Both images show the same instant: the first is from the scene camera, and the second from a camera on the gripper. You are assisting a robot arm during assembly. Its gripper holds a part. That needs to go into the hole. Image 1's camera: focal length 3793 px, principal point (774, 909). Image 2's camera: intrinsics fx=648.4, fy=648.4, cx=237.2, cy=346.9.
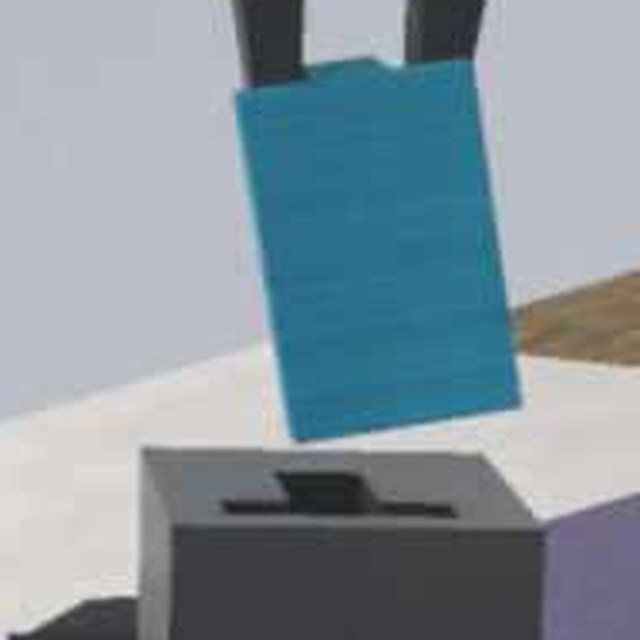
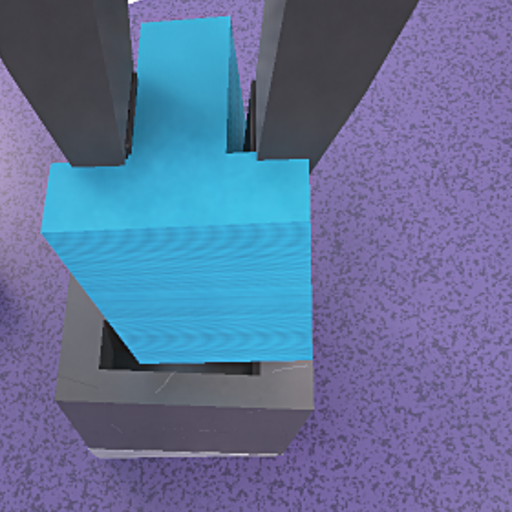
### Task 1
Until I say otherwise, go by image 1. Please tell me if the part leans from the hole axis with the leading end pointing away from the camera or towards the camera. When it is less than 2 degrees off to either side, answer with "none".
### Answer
none
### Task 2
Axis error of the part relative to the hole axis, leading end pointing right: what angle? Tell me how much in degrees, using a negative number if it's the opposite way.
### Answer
10
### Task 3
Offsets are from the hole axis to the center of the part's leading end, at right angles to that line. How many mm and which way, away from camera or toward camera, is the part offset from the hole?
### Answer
1.2 mm toward the camera.
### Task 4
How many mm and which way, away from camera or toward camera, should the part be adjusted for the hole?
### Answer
1.2 mm away from the camera.
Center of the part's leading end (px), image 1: (394, 407)
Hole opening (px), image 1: (330, 493)
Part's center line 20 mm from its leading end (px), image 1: (373, 270)
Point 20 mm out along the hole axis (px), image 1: (333, 356)
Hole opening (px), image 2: (184, 299)
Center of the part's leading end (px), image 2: (227, 283)
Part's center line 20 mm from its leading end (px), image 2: (212, 231)
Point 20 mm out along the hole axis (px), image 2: (183, 254)
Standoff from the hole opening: 13.2 mm
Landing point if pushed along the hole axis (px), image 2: (223, 310)
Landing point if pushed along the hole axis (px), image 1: (391, 497)
